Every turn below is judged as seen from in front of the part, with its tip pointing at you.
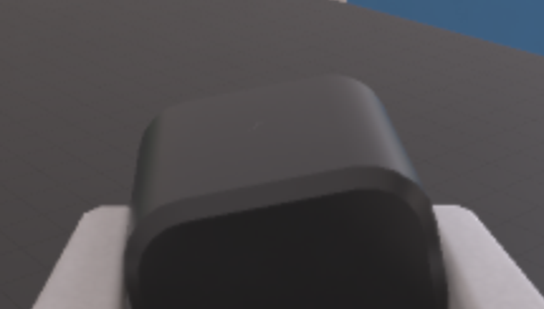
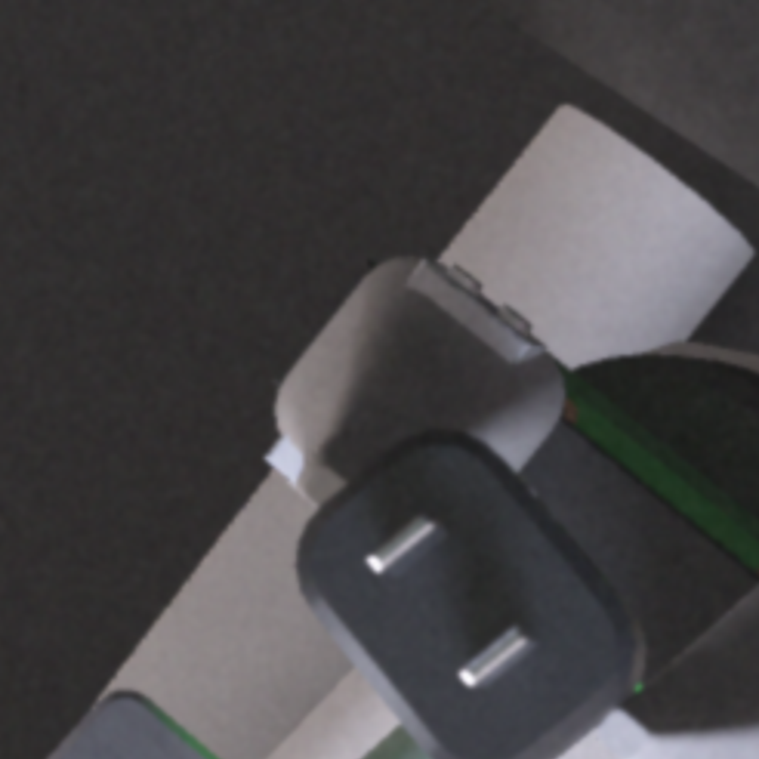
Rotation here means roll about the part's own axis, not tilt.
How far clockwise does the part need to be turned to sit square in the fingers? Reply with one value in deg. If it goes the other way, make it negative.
-11
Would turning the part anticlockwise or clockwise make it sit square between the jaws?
anticlockwise
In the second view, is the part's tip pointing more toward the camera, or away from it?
toward
